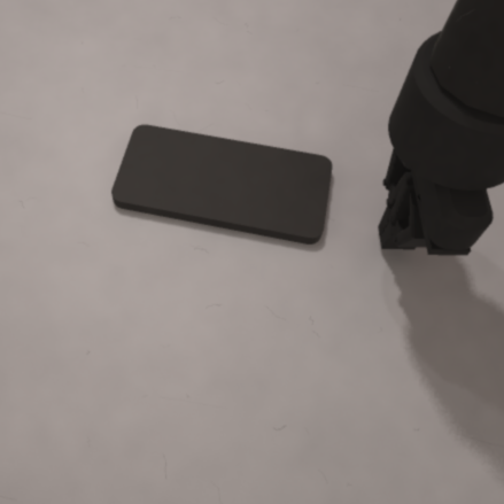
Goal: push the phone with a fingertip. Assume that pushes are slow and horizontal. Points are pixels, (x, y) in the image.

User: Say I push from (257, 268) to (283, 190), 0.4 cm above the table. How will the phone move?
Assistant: It slides, and turns counterclockwise by about 30° (seen from above).

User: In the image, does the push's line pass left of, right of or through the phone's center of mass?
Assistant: Right of it

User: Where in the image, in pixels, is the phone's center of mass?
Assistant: (223, 181)

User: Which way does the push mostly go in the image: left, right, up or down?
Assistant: up
